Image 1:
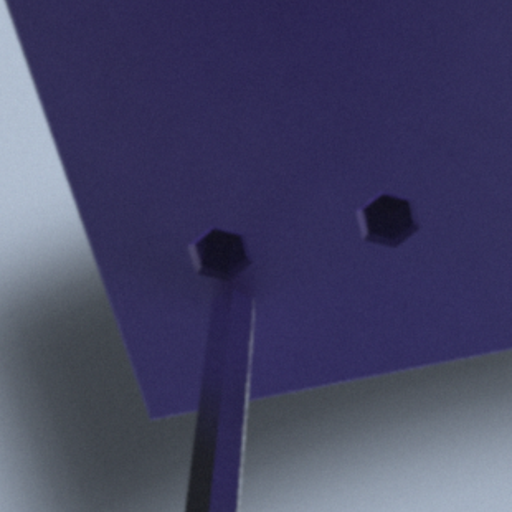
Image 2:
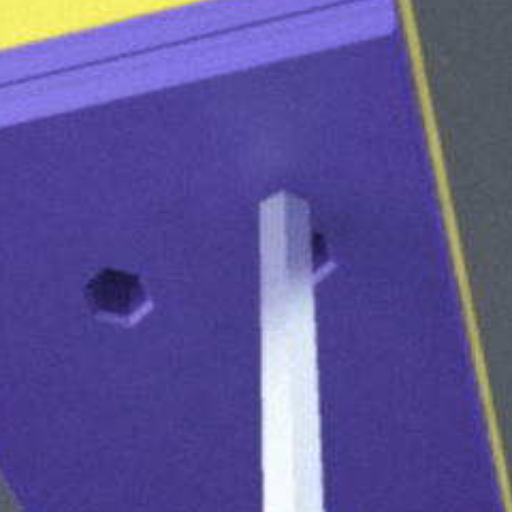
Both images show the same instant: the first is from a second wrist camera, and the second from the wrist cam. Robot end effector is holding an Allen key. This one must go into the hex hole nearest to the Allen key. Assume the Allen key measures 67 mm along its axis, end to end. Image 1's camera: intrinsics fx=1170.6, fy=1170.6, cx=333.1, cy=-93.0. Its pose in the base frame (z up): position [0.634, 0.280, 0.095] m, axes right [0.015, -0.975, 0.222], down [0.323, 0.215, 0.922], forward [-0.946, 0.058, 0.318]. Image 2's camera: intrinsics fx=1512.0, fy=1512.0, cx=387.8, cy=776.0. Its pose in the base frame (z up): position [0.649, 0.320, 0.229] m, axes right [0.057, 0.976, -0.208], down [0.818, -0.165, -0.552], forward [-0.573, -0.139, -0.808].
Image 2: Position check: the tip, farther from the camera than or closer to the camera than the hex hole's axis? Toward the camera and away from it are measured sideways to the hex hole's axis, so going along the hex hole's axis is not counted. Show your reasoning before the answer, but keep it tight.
Image 2: tip at (284, 213), hex hole at (301, 257)
Image 1: tip at (233, 307), hex hole at (220, 254)
Let g be the gap along the axis, d the offset away from image 2's camera, and s the offset to the right in image 2
s ≈ -1.2 mm
In image 2 it looks -3.3 mm out along the axis: 0.59 g + 0.81 d + 0.01 s = -3.3
In image 1 it looks 4.5 mm out along the axis: 0.58 g - 0.81 d + 0.1 s = 4.5
Solving: g = 1.1 mm, d = -4.9 mm
So: closer

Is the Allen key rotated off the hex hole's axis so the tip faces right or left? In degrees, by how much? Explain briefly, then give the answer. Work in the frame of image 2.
Tip at (284, 213)
30 mm back along its center line: (293, 488)
If it were straight, that would be at (292, 487)
The difference has a component of 0.3 px right
At about 15.13 px/mm, that's 0.3 / 15.13 = 0.0 mm
Its tail end leans asin(0.0 / 30) = 0° that way
So: 0°

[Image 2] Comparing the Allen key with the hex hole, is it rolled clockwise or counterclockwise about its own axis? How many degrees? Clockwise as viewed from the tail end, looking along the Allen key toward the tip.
clockwise, 14°

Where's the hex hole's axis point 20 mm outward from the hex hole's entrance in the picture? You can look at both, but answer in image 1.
(199, 417)

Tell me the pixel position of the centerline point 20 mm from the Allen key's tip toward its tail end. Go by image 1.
(215, 480)

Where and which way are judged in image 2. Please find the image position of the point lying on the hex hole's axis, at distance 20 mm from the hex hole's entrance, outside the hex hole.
(307, 427)

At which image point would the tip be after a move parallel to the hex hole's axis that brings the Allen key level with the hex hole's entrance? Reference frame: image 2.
(284, 204)

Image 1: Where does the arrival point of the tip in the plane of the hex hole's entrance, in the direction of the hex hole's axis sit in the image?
(234, 299)

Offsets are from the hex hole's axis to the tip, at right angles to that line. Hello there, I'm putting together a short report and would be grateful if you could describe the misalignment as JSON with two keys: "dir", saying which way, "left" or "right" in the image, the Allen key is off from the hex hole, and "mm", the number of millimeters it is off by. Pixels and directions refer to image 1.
{"dir": "right", "mm": 1.7}

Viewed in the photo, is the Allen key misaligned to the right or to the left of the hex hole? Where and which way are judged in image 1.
Right

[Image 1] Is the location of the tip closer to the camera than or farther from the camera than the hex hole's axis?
farther

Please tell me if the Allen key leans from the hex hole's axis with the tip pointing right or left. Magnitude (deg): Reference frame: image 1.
0°
